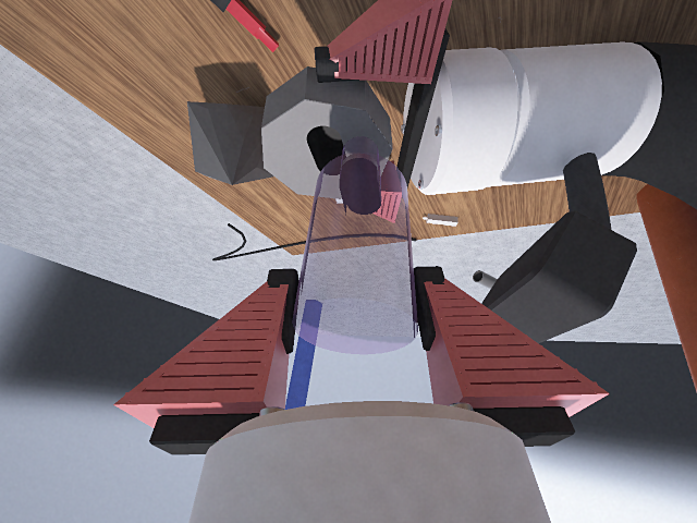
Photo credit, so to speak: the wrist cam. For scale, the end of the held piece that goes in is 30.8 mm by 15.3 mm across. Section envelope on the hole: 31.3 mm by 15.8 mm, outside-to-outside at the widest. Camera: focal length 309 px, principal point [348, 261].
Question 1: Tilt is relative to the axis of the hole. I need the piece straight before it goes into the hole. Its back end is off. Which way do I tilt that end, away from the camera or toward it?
Away from the camera.

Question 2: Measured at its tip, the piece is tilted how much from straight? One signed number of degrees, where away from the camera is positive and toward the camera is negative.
+9°

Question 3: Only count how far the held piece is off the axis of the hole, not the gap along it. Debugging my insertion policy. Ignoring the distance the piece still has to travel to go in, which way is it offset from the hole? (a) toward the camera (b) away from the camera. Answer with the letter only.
a

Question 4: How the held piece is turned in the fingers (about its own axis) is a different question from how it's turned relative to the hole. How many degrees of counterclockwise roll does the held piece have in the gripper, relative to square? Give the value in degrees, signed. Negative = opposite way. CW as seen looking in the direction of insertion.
9

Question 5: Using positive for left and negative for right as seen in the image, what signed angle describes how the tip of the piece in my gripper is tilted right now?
-4°

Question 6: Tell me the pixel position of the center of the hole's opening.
[328, 153]

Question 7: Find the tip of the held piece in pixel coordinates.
[362, 165]

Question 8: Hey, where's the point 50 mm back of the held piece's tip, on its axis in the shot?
[358, 254]

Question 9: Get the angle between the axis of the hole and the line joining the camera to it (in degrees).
45°

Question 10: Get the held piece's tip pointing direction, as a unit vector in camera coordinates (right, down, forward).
[0.06, -0.81, 0.58]

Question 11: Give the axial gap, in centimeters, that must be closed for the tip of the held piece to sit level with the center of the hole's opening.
1.07 cm

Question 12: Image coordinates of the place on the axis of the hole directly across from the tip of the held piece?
[327, 170]

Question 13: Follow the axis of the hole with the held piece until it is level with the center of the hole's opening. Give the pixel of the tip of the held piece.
[362, 148]
